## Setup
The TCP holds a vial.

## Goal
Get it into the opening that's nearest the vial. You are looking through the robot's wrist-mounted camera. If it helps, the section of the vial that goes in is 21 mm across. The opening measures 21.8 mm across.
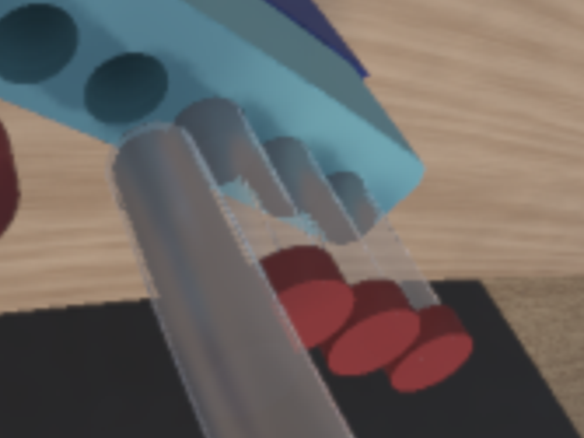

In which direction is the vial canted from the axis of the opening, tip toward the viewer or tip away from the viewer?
away
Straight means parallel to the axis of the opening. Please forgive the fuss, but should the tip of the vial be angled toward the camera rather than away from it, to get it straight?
Yes
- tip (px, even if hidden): (149, 160)
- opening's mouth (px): (126, 89)
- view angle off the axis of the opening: 37°
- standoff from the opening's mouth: 27.5 mm
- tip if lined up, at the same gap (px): (153, 157)
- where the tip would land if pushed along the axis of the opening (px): (123, 92)
